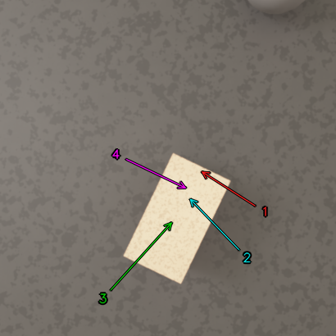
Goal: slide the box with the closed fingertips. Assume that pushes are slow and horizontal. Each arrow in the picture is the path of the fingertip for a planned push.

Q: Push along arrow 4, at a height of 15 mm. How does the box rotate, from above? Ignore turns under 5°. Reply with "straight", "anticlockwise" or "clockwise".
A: clockwise
